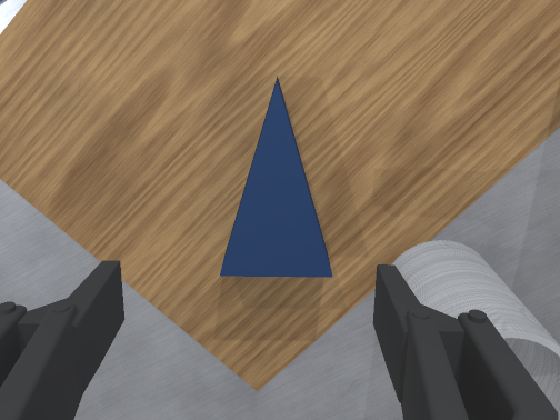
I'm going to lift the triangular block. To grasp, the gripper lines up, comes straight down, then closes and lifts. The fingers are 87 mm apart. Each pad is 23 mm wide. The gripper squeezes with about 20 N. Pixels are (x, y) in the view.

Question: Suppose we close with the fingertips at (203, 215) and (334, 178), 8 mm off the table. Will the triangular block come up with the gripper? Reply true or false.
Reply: true
